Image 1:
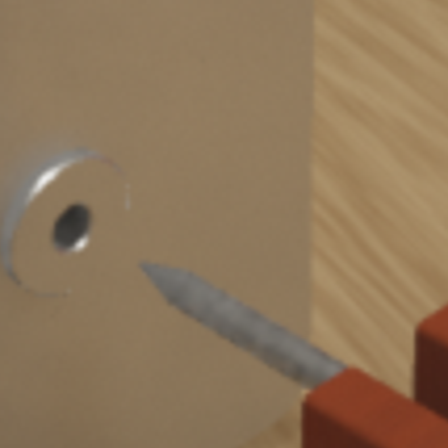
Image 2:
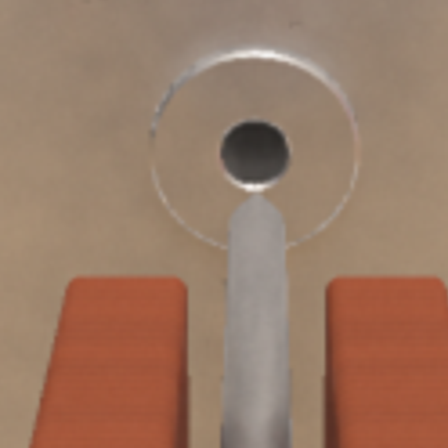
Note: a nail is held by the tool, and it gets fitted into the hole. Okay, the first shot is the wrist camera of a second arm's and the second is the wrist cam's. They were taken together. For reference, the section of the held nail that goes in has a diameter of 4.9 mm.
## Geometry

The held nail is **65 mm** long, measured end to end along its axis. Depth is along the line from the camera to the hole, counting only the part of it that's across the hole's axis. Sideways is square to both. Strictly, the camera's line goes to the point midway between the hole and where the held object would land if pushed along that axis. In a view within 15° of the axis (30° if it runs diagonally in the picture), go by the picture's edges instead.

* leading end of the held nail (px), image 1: [141, 264]
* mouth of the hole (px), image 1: [73, 228]
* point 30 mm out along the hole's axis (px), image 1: [231, 325]
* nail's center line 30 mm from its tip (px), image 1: [312, 368]
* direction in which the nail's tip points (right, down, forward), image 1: [-0.63, -0.39, 0.67]
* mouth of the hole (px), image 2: [254, 154]
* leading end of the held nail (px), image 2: [256, 196]
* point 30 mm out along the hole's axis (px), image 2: [254, 278]
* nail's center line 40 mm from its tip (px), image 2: [256, 402]
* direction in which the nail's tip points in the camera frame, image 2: [0.00, -0.18, 0.98]
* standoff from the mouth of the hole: 13.4 mm
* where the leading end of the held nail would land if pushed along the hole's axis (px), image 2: [256, 146]
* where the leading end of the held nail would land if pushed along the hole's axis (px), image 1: [73, 222]
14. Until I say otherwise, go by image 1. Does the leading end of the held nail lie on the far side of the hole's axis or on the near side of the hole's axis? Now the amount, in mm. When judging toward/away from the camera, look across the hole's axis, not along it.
near side, 0.4 mm
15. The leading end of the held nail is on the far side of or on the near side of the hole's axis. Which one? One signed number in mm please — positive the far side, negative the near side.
-0.4
